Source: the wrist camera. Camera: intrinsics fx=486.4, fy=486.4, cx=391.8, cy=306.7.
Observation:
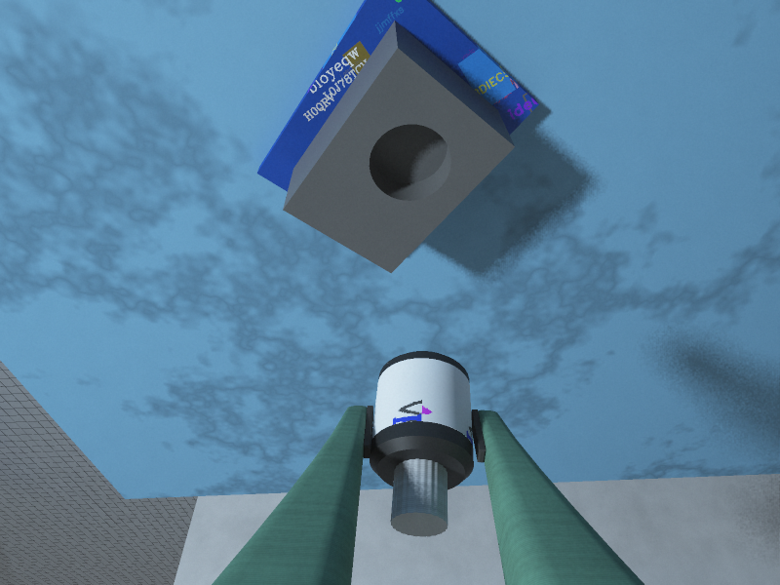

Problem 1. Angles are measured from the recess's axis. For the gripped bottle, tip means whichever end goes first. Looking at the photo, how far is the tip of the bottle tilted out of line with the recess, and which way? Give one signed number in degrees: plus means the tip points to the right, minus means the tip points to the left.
6°

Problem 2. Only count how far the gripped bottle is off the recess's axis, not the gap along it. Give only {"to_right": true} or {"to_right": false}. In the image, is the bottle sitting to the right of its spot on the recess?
{"to_right": false}

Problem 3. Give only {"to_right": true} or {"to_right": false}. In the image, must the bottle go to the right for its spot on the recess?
{"to_right": true}

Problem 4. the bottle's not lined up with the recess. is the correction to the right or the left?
to the right

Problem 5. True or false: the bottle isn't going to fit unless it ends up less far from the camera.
True

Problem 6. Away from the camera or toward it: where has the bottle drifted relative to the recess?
Away from it

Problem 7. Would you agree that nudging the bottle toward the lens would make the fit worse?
No
